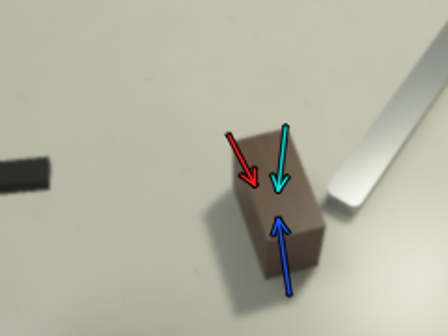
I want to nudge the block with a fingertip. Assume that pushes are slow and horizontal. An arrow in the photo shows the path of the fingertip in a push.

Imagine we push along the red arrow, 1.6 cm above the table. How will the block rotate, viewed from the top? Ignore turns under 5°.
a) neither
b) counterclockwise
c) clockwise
a
